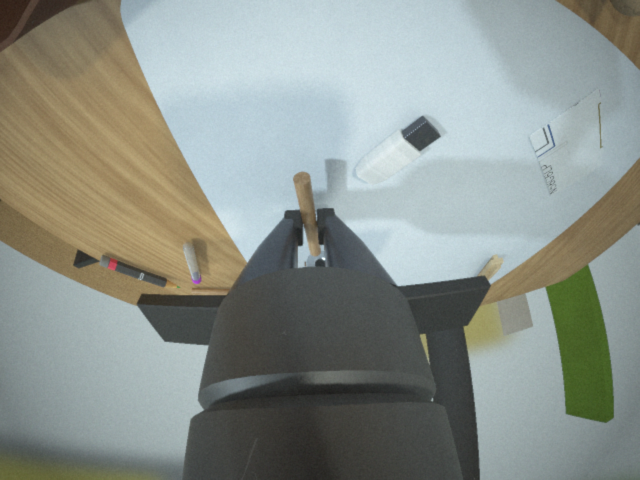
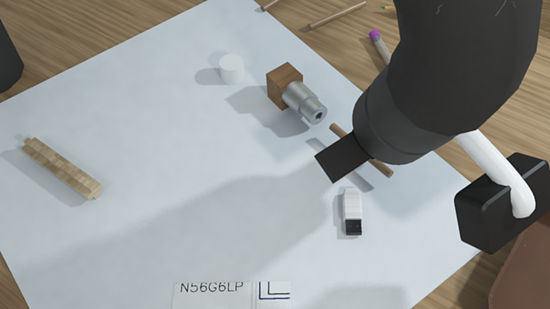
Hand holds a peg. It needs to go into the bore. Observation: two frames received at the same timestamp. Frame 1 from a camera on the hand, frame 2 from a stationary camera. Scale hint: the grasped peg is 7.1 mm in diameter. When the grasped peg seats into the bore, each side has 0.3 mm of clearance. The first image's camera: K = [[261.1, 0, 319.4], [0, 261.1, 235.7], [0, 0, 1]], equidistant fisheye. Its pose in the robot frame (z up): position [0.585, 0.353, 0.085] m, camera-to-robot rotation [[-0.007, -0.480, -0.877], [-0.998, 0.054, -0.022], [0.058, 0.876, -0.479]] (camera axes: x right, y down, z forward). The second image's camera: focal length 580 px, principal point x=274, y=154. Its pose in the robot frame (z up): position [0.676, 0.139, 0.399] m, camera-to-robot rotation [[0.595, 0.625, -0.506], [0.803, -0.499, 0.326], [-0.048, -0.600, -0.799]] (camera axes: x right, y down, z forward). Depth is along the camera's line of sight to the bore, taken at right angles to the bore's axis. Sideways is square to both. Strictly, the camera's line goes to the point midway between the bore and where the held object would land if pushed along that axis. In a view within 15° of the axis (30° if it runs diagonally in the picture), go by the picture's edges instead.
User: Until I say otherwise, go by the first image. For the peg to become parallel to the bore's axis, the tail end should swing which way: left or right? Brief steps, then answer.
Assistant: Tip at x=315, y=251
50 mm back along its center line: x=306, y=204
If it were straight, that would be at x=313, y=203
The difference has a component of 6.4 px left
At about 2.2 px/mm, that's 6.4 / 2.2 = 2.9 mm
Its tail end leans asin(2.9 / 50) = 3° that way, so its tip points right
Answer: right
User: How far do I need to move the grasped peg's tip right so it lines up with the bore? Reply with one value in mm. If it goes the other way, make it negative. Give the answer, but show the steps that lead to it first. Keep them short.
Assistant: Tip at x=315, y=251, bore at x=320, y=263
Gap along the axis ≈ 13.7 mm
Pushed straight in, it lands at x=315, y=259
Its miss has a component of 4.6 px left
Scale that way ≈ 1.5 px/mm
Offset = 4.6 / 1.5 = 3.1 mm
Answer: 3.1
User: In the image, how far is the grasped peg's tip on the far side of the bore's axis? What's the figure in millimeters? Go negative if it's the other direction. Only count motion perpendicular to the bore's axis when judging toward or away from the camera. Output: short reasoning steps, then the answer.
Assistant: The first image: tip at x=315, y=251, bore at x=320, y=263
The second image: tip at x=332, y=126, bore at x=319, y=116
Let g be the gap along the axis, d the offset away from the first image's camera, and s the offset to the right in the first image
s ≈ -3.1 mm
In the first image it looks 7.6 mm out along the axis: 0.39 g + 0.92 d + 0.02 s = 7.6
In the second image it looks 13.8 mm out along the axis: 0.87 g + 0.43 d - 0.25 s = 13.8
Solving: g = 13.7 mm, d = 2.5 mm
Answer: 2.5
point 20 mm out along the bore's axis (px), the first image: x=320, y=250
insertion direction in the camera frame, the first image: [0.01, 0.48, 0.88]
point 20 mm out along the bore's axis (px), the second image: x=334, y=130
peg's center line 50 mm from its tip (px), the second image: x=374, y=161
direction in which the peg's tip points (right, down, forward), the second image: [-0.64, -0.59, 0.49]
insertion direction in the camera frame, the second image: [-0.59, -0.63, 0.51]
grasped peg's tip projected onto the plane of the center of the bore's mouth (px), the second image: x=321, y=116
